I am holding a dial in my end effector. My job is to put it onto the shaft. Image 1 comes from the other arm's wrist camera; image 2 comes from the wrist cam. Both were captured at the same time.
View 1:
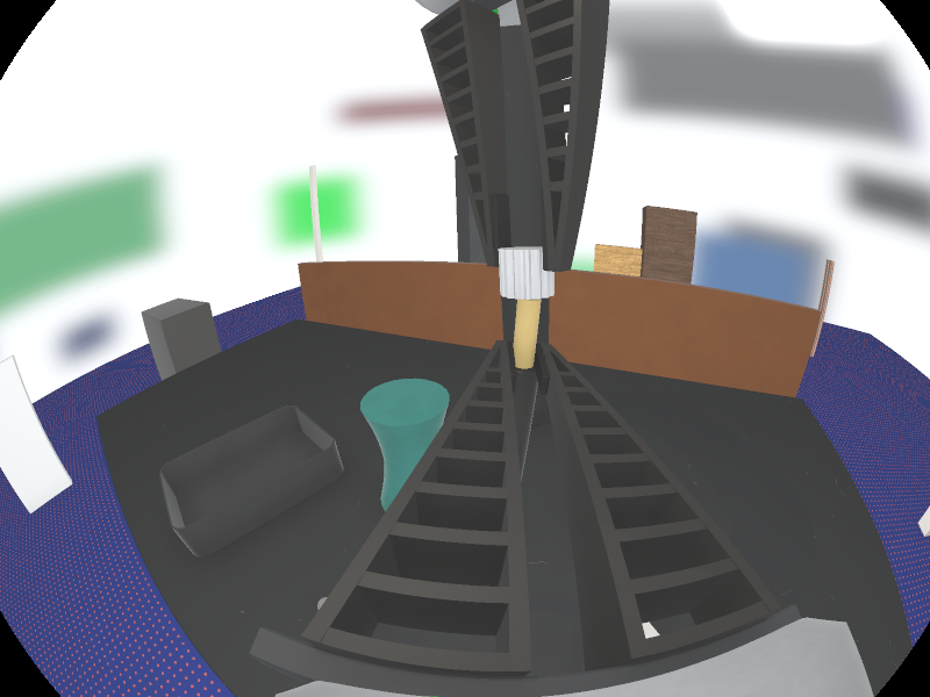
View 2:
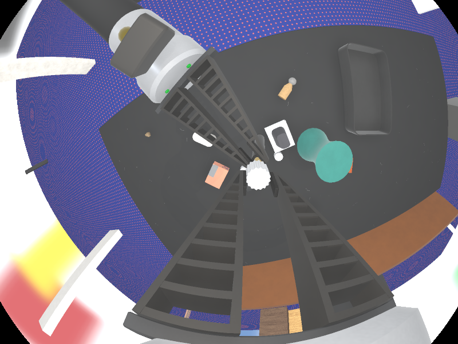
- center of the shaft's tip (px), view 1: (529, 297)
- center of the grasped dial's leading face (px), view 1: (527, 293)
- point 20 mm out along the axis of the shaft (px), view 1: (533, 244)
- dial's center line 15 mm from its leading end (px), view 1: (526, 253)
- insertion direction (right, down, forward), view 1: [-0.04, 0.92, 0.39]
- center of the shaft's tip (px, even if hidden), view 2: (257, 172)
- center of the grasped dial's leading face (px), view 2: (256, 170)
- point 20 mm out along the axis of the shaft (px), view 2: (256, 182)
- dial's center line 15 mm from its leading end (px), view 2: (258, 178)
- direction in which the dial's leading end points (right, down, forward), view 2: [0.07, -0.40, 0.91]
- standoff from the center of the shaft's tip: 1.7 mm
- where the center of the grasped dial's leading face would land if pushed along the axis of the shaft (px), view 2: (256, 169)
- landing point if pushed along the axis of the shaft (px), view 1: (527, 298)

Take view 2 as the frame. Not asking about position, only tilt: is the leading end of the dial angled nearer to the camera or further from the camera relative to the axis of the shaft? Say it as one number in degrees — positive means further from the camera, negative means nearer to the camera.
2

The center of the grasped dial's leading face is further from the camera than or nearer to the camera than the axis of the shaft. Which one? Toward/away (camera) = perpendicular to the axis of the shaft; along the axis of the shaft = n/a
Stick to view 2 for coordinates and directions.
nearer

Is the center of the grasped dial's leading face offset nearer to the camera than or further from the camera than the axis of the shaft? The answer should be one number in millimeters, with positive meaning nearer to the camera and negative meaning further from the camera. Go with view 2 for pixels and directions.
2.3

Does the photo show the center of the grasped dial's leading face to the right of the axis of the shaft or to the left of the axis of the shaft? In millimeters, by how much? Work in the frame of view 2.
left, 0.6 mm
